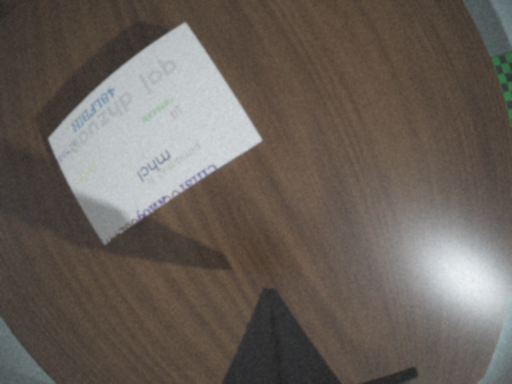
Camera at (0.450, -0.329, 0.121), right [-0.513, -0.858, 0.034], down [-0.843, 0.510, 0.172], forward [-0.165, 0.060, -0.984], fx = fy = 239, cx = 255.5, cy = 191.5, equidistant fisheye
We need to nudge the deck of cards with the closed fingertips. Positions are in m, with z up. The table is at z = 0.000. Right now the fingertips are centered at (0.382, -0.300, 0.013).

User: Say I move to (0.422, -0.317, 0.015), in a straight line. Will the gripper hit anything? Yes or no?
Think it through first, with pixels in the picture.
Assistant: Path of the gripper's tip: (268, 291) to (257, 216)
Height above the table: 0.013 m to 0.015 m
Nothing is in the way.
Answer: No
